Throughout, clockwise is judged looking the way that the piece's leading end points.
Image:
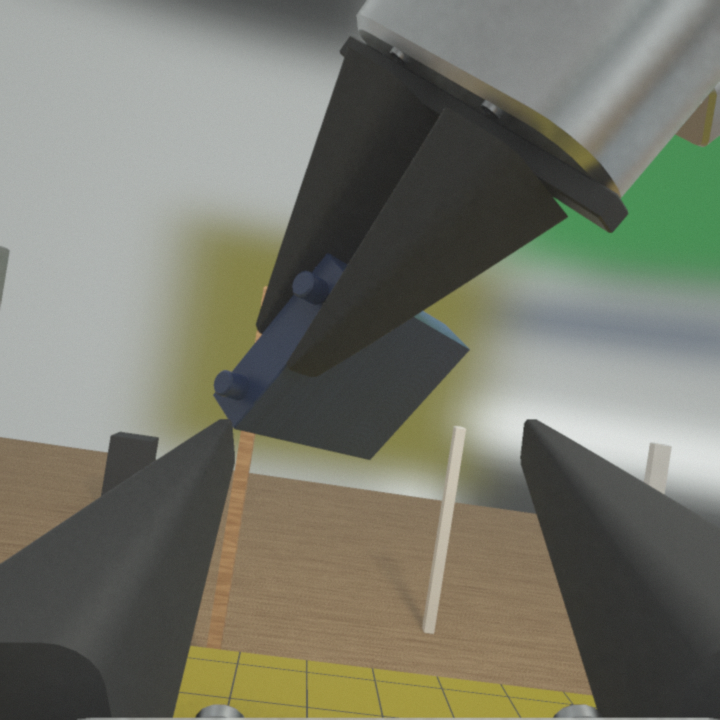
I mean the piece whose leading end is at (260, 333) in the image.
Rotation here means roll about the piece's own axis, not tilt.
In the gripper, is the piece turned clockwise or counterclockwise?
counterclockwise
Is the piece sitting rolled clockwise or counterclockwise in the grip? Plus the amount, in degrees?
counterclockwise, 2.3 deg
